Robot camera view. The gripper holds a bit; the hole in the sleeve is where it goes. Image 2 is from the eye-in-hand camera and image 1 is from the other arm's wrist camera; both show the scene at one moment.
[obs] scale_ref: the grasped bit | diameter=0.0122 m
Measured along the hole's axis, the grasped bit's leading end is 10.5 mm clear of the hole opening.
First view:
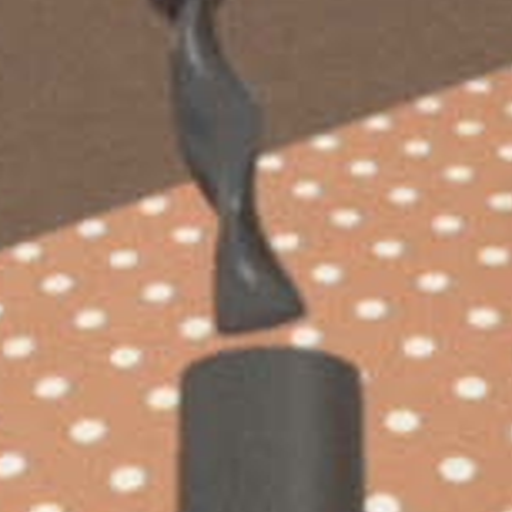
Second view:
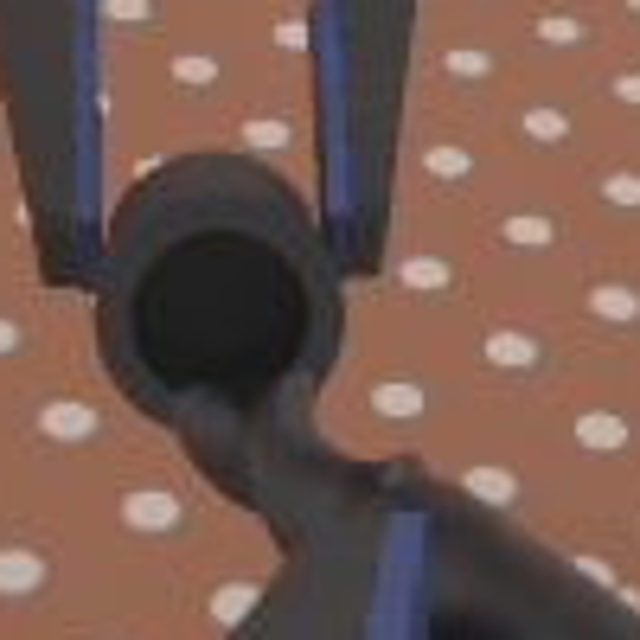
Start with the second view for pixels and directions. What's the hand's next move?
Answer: Tilt the bit's rear end 12 deg left, pivoting on its leading end. Shift the bit 6.2 mm up in the image. Then slide it straight in.
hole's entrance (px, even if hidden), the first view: (271, 382)
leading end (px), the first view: (262, 323)
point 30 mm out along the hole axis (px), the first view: (271, 164)
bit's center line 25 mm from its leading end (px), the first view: (225, 156)
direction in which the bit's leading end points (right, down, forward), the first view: [0.20, 0.92, -0.34]
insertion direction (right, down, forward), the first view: [0.00, 0.93, -0.36]
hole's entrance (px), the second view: (220, 318)
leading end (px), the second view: (238, 411)
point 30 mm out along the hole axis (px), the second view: (229, 388)
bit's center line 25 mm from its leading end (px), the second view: (313, 476)
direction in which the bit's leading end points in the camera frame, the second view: [-0.36, -0.14, 0.92]
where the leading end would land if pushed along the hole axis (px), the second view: (234, 385)
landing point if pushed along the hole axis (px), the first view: (262, 400)
